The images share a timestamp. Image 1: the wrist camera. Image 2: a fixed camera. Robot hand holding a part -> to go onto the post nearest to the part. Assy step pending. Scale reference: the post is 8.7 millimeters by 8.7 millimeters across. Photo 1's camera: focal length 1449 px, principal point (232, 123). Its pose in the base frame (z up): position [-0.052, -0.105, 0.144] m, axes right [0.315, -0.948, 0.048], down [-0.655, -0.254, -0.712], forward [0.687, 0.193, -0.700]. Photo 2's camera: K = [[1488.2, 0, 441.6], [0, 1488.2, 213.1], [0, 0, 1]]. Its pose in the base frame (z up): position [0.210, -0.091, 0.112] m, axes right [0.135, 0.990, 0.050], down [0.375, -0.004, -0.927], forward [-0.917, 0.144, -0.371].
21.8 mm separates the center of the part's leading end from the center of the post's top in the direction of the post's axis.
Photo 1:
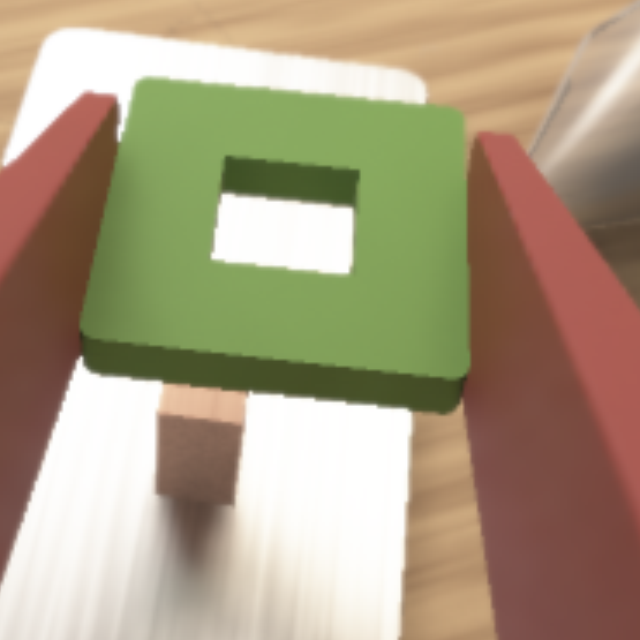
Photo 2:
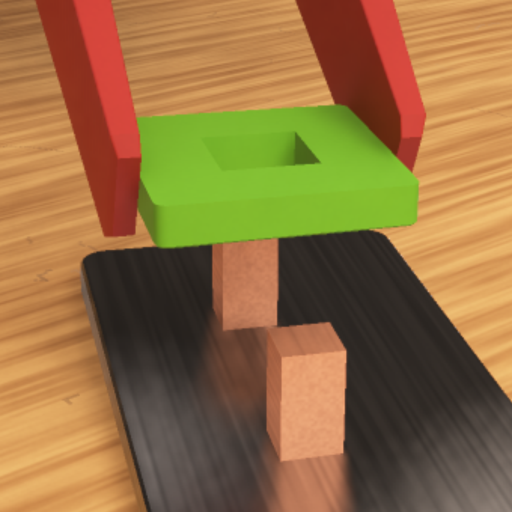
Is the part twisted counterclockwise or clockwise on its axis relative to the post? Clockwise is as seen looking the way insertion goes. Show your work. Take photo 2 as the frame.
Across its leading end, its midline runs from (132, 200) to (379, 180)
Matched to the post, that would run from (131, 199) to (380, 181)
So it's rolled about 2° counterclockwise
So: Counterclockwise

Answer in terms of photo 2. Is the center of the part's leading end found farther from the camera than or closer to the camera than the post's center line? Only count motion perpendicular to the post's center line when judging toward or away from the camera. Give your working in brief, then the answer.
Photo 2: leading end at (259, 190), post at (306, 339)
Photo 1: leading end at (282, 252), post at (205, 382)
Let g be the gap along the axis, d the offset away from photo 2's camera, and s the offset to the right in photo 2
s ≈ -6.2 mm
In photo 2 it looks 18.8 mm out along the axis: 0.89 g + 0.45 d + 0.01 s = 18.8
In photo 1 it looks 12.1 mm out along the axis: 0.58 g - 0.77 d + 0.26 s = 12.1
Solving: g = 21.9 mm, d = -1.3 mm
So: Closer

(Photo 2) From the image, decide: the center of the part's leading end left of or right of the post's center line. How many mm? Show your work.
Leading end at (259, 190), post at (306, 339)
Gap along the axis ≈ 21.8 mm
Pushed straight on, it lands at (258, 344)
Its miss has a component of 47.2 px left
Scale that way ≈ 7.57 px/mm
Offset = 47.2 / 7.57 = 6.2 mm
So: 6.2 mm left

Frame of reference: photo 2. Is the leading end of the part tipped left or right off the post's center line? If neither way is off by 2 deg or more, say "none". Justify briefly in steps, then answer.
Leading end at (259, 190)
10 mm back along its center line: (260, 115)
If it were straight, that would be at (260, 115)
The difference has a component of 0.0 px right
At about 8.11 px/mm, that's 0.0 / 8.11 = 0.0 mm
Its top leans asin(0.0 / 10) = 0° that way
So: none
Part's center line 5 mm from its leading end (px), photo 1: (286, 215)
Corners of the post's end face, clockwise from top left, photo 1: (169, 342), (252, 354), (241, 424), (155, 412)
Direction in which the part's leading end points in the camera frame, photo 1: [-0.05, 0.71, 0.70]
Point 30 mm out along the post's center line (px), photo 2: (310, 126)
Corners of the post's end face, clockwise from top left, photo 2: (267, 328), (329, 322), (346, 350), (281, 357)
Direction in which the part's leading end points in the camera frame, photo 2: [-0.05, 0.93, 0.37]
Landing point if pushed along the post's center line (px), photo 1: (267, 391)

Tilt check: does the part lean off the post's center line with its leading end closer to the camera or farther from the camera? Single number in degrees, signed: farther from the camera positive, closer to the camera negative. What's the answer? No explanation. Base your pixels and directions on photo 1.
0

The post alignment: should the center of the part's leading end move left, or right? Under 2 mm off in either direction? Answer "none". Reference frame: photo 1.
Left

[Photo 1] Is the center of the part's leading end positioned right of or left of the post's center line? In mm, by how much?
6.4 mm right
